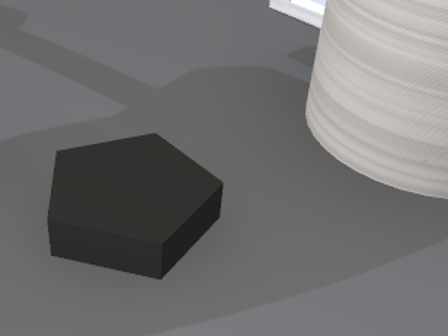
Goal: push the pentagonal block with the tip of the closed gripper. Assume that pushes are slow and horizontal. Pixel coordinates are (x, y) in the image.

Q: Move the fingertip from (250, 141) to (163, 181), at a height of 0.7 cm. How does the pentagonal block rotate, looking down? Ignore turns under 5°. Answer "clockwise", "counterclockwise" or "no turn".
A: no turn
